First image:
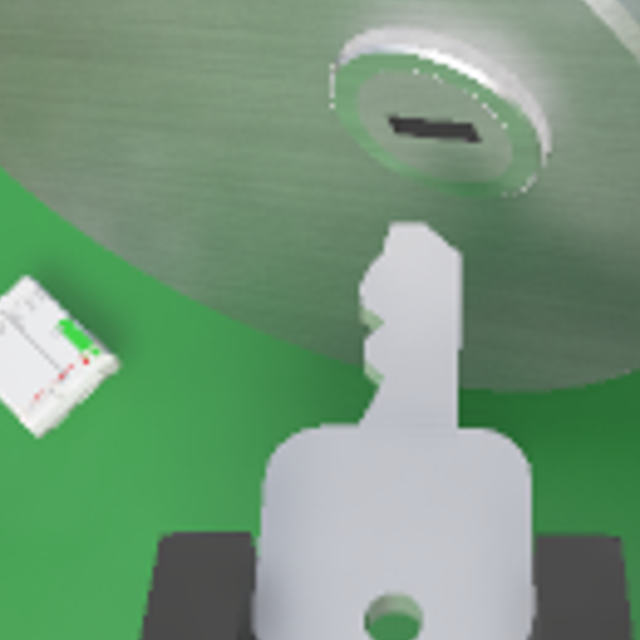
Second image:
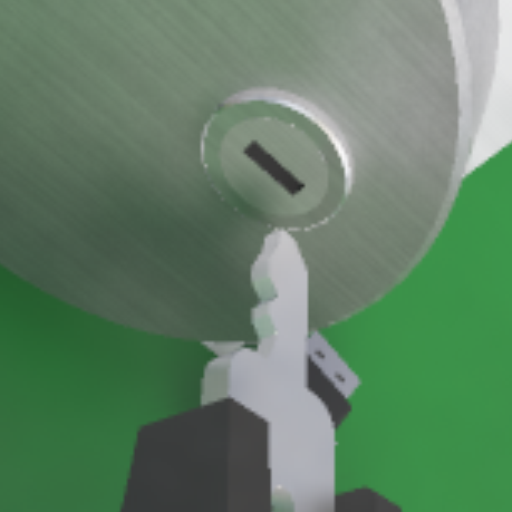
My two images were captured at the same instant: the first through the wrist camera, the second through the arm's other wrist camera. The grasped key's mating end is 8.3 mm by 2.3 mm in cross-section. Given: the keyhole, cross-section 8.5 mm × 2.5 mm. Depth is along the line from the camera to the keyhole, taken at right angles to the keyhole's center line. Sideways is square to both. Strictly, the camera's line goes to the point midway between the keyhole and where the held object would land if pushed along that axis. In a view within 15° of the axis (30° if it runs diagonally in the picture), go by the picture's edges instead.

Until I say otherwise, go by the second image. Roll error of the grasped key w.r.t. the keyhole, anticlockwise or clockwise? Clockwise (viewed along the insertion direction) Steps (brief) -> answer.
Across its tip, its midline runs from (272, 241) to (288, 234)
Matched to the keyhole, that would run from (274, 242) to (286, 233)
So it's rolled about 19° clockwise
Answer: Clockwise
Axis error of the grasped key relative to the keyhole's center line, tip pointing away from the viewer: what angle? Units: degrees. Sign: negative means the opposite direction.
-6
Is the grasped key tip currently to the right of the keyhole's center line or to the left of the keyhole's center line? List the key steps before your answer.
Tip at (280, 237), keyhole at (273, 168)
Gap along the axis ≈ 12.8 mm
Pushed straight in, it lands at (312, 176)
Its miss has a component of 37.5 px to the right
Scale that way ≈ 8.12 px/mm
Offset = 37.5 / 8.12 = 4.6 mm
Answer: Right
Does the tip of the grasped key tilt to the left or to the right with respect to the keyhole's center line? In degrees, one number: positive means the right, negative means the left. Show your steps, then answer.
Tip at (280, 237)
20 mm back along its center line: (274, 387)
If it were straight, that would be at (219, 354)
The difference has a component of 65.1 px to the right
At about 9.64 px/mm, that's 65.1 / 9.64 = 6.8 mm
Its rear end leans asin(6.8 / 20) = 20° that way, so its tip points to the left
Answer: -20
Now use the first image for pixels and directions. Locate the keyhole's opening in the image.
(433, 129)
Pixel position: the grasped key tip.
(408, 232)
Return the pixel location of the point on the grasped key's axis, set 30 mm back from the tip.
(396, 577)
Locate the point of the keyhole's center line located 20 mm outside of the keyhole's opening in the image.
(345, 321)
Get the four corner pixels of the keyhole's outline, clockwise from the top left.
(385, 115), (473, 123), (482, 143), (396, 134)
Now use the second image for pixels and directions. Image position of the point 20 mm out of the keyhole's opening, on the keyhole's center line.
(217, 266)
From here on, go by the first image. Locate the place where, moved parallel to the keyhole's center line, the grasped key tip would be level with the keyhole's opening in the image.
(463, 108)
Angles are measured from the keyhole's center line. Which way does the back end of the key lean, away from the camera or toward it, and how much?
Toward the camera, 11 degrees.
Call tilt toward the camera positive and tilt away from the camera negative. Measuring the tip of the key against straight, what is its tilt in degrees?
-11°
